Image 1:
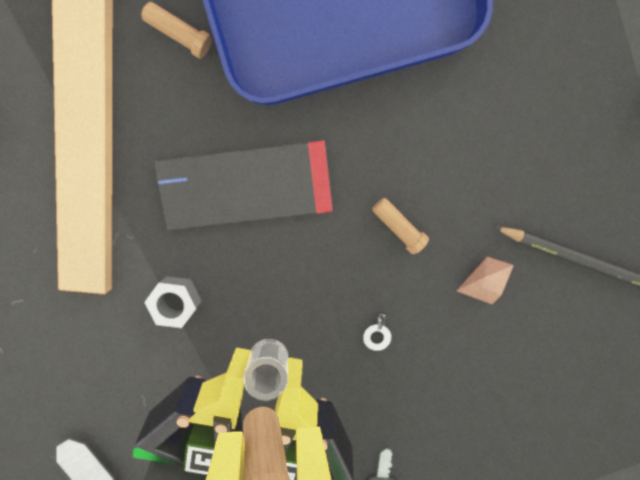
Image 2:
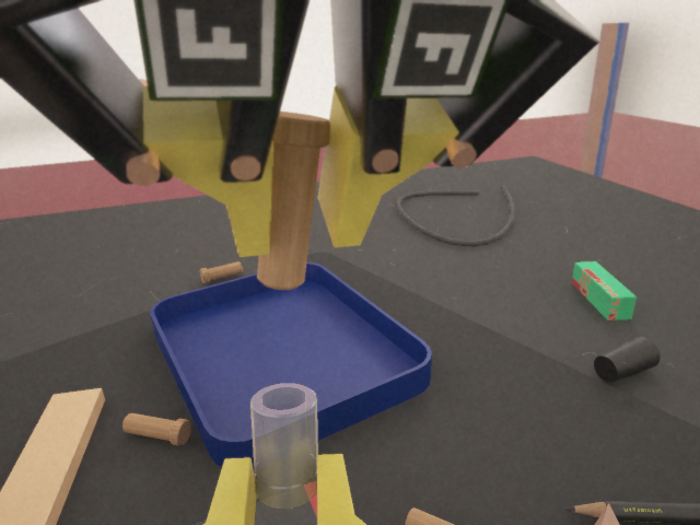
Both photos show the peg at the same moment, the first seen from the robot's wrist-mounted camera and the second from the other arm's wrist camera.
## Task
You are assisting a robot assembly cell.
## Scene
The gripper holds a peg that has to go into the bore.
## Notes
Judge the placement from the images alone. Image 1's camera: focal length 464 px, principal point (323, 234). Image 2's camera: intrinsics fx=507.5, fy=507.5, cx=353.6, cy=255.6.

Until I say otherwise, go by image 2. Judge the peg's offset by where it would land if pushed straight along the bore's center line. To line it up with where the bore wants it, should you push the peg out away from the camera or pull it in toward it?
Push out
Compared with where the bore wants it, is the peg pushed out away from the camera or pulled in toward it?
Pulled in
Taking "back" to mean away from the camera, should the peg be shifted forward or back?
back
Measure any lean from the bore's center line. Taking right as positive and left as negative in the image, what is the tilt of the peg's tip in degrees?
-7°
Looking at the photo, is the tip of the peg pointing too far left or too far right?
It's pointing too far left.
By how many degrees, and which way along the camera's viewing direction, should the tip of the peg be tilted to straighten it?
7° toward the camera
